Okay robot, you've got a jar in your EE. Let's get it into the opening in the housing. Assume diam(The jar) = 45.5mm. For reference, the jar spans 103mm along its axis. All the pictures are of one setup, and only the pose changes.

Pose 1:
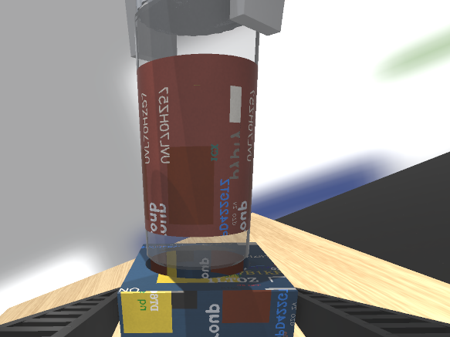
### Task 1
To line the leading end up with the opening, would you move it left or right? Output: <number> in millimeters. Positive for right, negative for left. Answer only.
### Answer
0.0
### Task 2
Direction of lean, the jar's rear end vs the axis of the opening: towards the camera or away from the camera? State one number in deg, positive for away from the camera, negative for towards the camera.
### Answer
0.0
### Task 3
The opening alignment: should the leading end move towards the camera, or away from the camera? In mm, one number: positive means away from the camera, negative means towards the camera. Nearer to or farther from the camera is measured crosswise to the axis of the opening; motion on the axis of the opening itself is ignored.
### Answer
0.0
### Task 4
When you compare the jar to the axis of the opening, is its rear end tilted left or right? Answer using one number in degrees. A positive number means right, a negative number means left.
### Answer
0.0
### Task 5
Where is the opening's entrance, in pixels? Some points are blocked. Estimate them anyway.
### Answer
[197, 261]
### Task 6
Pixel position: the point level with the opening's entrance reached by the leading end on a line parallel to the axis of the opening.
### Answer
[197, 261]
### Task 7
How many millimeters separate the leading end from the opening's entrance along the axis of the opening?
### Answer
2.6 mm

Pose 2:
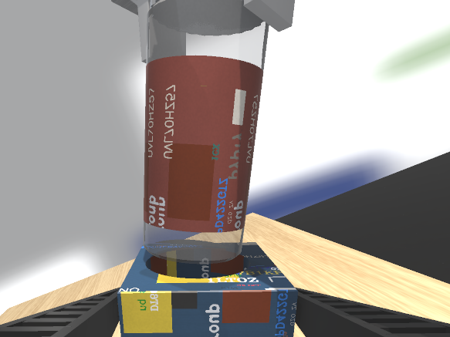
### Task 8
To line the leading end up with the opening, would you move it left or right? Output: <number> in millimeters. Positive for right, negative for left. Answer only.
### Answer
2.6
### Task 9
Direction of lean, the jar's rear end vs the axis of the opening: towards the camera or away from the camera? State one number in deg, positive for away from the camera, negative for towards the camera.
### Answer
-1.0
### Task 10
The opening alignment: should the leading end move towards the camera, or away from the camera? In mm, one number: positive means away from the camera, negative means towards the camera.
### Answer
-5.9
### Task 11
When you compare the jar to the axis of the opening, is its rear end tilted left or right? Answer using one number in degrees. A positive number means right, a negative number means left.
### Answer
4.3
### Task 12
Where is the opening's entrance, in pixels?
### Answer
[197, 261]
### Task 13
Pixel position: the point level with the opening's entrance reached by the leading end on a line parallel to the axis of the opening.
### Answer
[191, 258]
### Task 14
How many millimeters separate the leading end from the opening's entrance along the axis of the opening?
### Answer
3.8 mm

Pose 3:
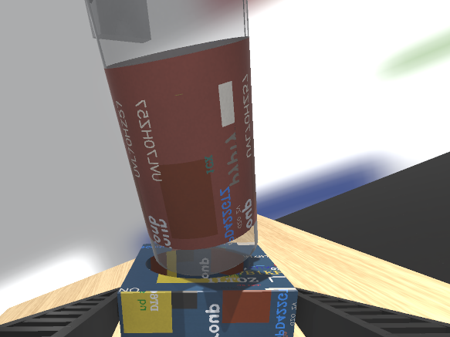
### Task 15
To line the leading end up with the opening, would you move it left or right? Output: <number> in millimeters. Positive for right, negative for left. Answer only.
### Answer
-3.5
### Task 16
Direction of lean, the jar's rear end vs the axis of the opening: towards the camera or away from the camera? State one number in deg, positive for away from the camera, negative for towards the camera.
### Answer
-18.1
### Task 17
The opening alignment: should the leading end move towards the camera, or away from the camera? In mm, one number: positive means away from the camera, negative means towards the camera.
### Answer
1.9
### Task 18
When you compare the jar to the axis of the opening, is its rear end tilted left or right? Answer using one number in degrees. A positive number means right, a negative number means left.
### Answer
-8.0
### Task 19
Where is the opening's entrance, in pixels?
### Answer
[197, 261]
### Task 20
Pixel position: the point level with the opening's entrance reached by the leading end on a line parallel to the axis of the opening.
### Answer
[205, 262]
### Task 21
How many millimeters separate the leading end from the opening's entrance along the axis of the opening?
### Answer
7.1 mm

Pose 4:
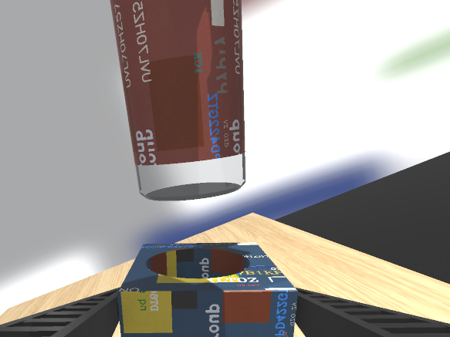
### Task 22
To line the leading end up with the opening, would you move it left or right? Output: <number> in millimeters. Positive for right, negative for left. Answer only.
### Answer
2.0
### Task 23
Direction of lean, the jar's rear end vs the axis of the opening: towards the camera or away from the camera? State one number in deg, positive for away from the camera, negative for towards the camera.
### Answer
-4.7
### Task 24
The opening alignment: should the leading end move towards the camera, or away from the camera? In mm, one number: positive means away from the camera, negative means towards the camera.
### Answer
-2.8
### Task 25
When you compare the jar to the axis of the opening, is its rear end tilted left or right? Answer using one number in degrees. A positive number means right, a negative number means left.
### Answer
-4.7
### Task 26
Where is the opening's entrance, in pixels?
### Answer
[197, 261]
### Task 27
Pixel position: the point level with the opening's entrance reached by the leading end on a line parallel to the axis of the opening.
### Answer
[192, 259]
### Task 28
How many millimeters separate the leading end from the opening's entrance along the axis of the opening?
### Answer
31.1 mm

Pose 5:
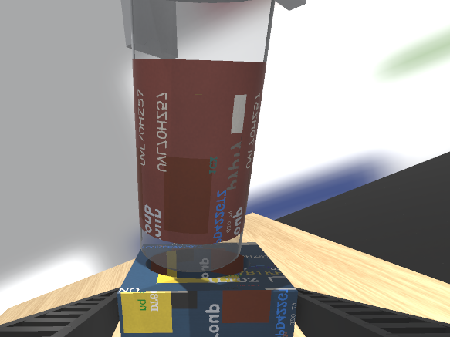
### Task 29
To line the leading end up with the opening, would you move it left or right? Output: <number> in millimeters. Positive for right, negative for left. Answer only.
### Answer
3.2
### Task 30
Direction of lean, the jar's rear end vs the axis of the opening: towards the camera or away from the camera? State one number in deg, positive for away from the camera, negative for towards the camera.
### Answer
-13.3
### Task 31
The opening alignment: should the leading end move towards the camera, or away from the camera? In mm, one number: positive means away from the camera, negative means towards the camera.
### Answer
-3.6
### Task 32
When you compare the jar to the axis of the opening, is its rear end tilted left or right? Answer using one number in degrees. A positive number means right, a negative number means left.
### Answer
3.0
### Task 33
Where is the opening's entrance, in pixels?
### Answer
[197, 261]
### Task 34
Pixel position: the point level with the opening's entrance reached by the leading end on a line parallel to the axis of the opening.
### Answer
[190, 259]
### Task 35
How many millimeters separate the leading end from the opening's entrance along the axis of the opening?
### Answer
5.1 mm

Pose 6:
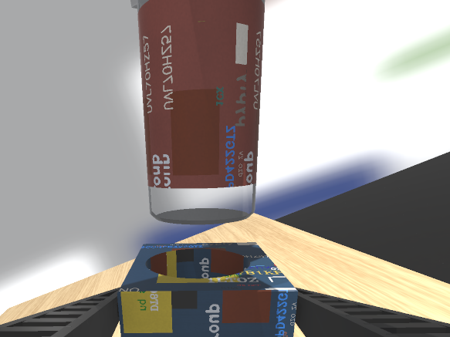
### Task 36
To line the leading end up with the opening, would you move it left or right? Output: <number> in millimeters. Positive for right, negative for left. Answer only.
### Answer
-1.9
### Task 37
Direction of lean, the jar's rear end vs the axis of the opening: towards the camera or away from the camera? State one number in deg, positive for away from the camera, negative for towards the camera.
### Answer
-1.2
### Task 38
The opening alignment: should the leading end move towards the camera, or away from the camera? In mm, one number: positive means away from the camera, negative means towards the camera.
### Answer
-2.1
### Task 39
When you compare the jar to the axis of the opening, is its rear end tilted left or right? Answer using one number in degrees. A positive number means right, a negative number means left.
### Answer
-0.5
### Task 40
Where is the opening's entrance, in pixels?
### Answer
[197, 261]
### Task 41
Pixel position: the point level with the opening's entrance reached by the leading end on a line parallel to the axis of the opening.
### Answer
[201, 260]
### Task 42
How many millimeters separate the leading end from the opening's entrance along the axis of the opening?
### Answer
20.5 mm

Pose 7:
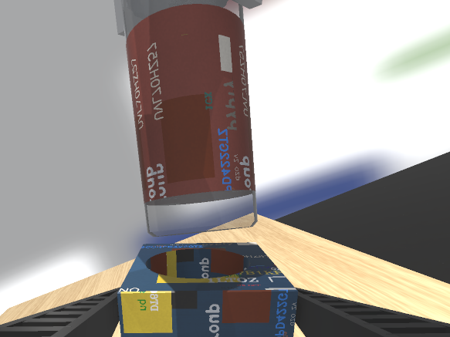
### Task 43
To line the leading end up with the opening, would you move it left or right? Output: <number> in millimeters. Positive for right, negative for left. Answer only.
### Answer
-2.1
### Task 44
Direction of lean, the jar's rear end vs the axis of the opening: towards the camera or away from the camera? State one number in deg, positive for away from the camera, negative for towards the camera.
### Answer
10.7
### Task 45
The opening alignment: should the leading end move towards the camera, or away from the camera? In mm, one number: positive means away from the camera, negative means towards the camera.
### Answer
7.5
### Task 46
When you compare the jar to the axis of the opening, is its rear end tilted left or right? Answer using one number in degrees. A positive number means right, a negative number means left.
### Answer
-5.3
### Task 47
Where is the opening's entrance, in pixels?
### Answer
[197, 261]
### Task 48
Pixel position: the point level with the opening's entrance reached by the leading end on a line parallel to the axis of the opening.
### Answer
[202, 266]
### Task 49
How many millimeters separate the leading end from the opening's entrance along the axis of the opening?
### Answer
15.1 mm

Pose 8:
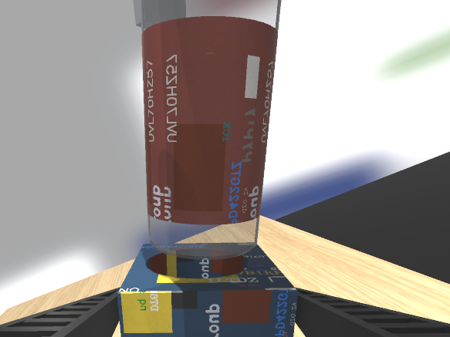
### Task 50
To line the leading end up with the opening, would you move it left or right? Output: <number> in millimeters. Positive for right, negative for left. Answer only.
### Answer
-2.1
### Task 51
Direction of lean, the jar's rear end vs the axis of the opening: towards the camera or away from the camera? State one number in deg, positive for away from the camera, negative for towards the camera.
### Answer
-3.9
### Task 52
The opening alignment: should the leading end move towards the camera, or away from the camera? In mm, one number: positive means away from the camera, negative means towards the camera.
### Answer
6.7
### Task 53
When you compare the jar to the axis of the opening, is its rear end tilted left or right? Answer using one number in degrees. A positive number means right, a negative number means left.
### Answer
1.7
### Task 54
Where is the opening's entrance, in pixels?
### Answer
[197, 261]
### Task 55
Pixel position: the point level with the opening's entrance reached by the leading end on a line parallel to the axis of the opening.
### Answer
[202, 265]
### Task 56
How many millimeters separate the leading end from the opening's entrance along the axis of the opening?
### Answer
10.1 mm
